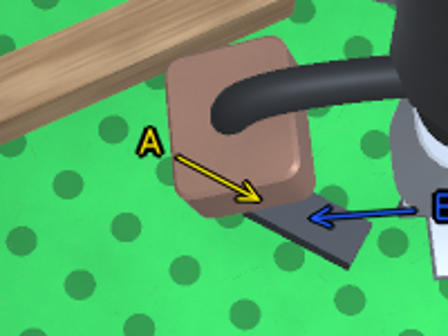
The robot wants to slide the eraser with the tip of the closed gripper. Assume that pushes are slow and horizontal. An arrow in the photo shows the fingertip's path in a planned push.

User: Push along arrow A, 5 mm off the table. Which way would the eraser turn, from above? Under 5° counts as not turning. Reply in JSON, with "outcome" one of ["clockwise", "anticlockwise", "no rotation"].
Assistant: {"outcome": "no rotation"}
